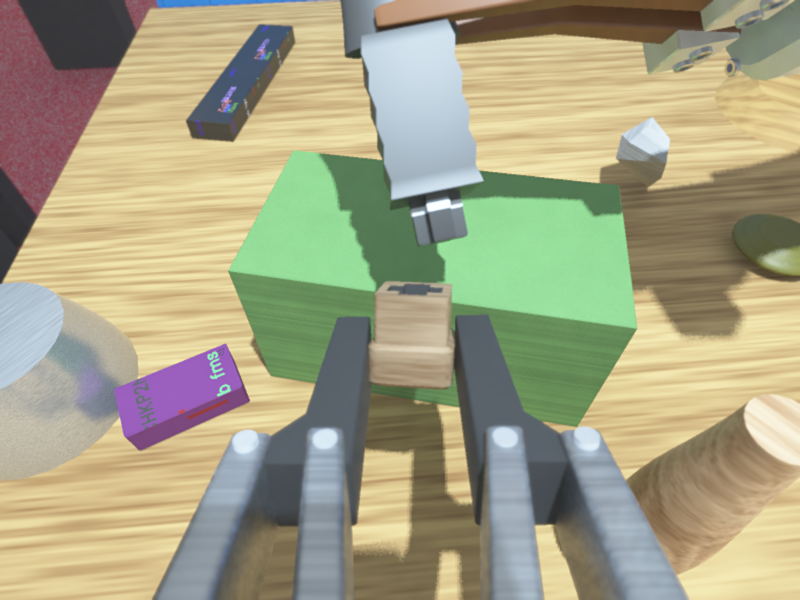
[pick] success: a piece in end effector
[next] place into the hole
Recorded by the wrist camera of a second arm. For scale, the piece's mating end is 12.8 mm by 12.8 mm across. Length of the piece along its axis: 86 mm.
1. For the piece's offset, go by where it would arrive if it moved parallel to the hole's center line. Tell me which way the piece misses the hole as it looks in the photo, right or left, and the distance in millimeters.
Right, 7 millimeters
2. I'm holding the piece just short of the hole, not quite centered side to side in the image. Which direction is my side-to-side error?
Rightward.
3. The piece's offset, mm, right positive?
7 mm
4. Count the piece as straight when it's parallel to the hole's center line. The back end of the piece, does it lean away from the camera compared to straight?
Yes
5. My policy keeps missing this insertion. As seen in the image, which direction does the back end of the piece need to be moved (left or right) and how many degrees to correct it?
Right, 13 degrees
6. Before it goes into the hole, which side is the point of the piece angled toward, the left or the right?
It's angled toward the right.
